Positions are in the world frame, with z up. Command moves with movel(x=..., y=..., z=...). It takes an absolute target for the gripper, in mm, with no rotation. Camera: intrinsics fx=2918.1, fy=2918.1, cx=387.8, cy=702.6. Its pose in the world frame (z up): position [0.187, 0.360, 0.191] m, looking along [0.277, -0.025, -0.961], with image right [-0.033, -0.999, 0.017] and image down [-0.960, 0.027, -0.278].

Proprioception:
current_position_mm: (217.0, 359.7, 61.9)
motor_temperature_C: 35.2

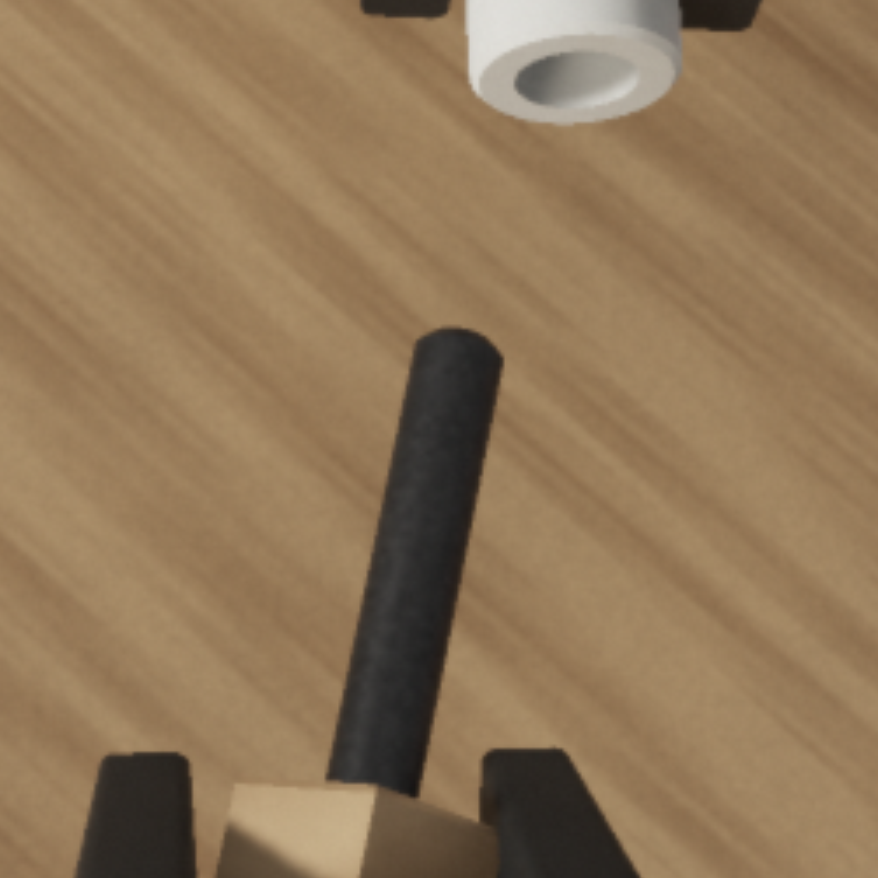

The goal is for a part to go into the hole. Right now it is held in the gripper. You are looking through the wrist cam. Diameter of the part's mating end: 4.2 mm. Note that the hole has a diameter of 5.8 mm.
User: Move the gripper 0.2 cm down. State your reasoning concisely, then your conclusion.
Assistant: Now at (217.0, 359.7, 61.9)
Move by (0.0, 0.0, -2.0)
x: 217.0 + 0.0 = 217.0
y: 359.7 + 0.0 = 359.7
z: 61.9 - 2.0 = 59.9
Answer: movel(x=217.0, y=359.7, z=59.9)

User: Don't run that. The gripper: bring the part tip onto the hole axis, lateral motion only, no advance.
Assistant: movel(x=216.9, y=354.1, z=65.1)
